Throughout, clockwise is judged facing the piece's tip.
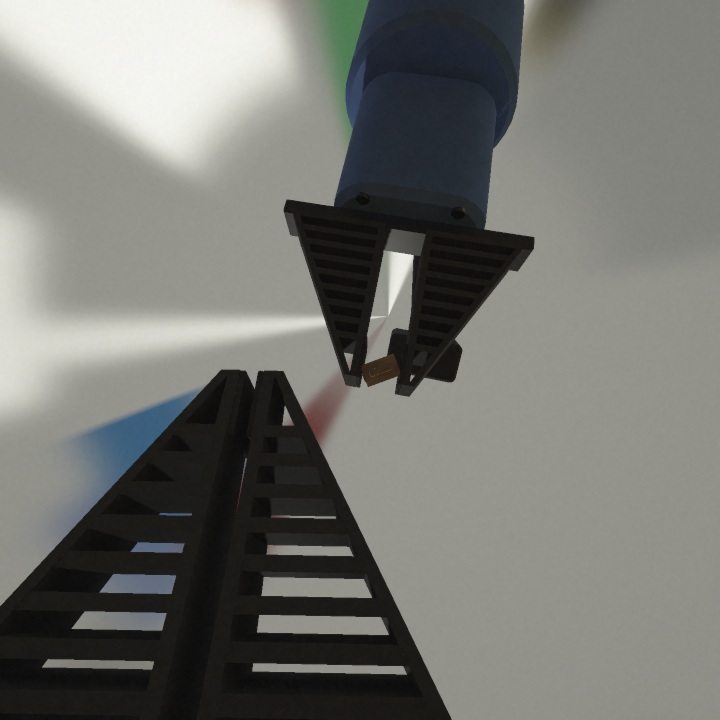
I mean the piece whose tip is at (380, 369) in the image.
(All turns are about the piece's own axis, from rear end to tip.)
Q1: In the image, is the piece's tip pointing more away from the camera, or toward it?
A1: toward

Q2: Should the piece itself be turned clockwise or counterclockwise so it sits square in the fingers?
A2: clockwise

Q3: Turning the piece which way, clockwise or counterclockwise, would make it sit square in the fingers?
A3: clockwise
